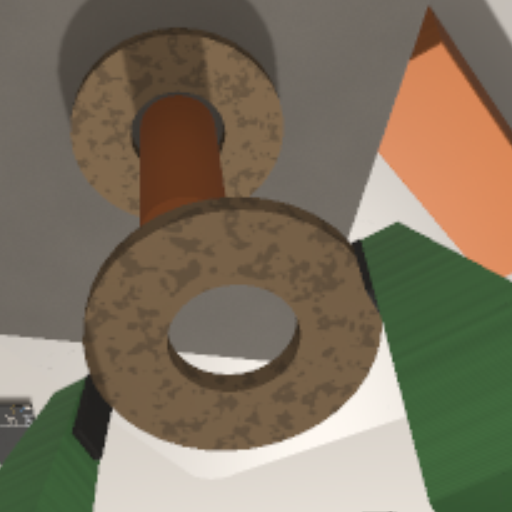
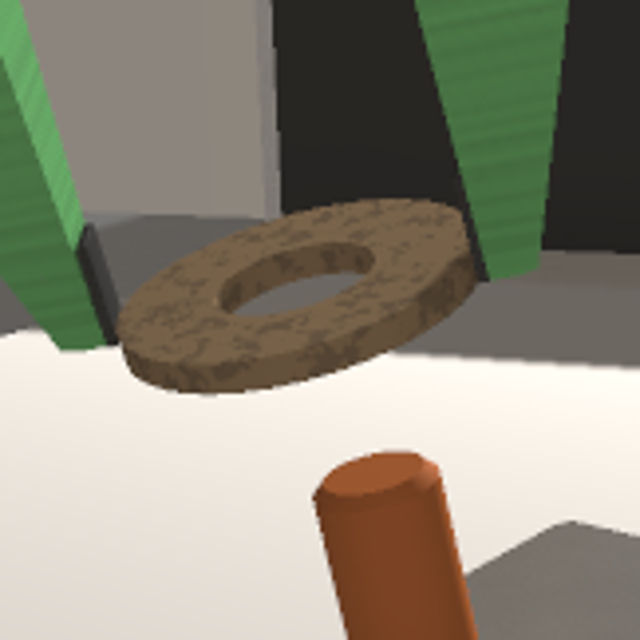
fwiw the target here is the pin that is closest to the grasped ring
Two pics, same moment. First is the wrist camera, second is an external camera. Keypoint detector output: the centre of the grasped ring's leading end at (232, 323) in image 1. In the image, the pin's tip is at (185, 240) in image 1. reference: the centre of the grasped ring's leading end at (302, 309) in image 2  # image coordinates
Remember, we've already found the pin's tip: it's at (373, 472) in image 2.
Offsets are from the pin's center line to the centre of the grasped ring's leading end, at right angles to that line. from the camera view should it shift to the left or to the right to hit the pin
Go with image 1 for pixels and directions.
to the left
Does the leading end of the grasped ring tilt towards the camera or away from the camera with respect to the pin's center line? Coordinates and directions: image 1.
away
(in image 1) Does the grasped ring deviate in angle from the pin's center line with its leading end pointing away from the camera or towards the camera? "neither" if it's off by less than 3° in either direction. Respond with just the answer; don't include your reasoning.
away
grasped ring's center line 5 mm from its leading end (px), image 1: (234, 339)
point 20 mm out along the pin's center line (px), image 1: (190, 300)
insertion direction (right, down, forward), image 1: [-0.09, -0.52, 0.85]
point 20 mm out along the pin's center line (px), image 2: (344, 350)
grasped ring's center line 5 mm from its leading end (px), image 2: (294, 279)
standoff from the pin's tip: 25.7 mm
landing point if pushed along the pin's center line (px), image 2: (340, 465)
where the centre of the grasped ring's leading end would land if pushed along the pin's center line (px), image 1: (221, 244)
